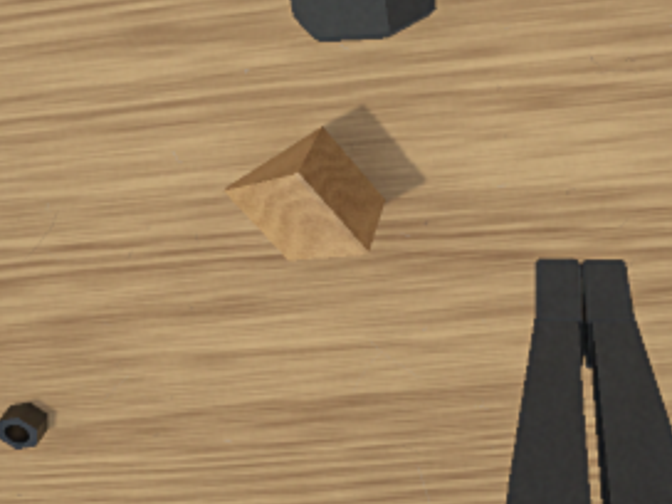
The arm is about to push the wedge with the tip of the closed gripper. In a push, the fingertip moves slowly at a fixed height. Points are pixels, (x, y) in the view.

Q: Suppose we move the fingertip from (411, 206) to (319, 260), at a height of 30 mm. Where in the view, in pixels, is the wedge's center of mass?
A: (311, 201)

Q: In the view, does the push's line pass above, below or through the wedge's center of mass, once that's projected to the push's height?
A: Below it

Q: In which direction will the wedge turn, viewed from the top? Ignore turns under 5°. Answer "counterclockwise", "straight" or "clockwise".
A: clockwise
